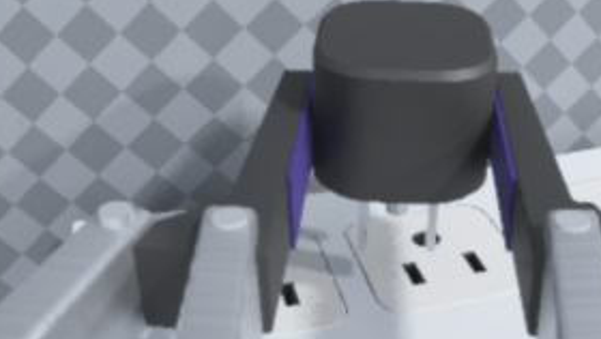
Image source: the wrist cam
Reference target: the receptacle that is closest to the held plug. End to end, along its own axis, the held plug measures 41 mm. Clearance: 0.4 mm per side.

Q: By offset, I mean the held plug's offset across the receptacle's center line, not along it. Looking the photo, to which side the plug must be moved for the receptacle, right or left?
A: Right
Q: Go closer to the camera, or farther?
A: Farther.
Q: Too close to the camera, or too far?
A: Too close.
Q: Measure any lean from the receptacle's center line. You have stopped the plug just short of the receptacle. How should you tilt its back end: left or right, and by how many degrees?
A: Left, 2°
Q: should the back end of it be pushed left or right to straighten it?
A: left
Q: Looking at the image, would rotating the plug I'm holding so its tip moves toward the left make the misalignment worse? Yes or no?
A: Yes
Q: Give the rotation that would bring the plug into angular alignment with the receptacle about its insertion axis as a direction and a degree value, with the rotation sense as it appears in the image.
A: anticlockwise 18 deg
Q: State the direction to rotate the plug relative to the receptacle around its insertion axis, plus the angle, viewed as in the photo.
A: counterclockwise, 18°
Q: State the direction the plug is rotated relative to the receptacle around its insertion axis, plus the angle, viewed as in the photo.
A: clockwise, 18°
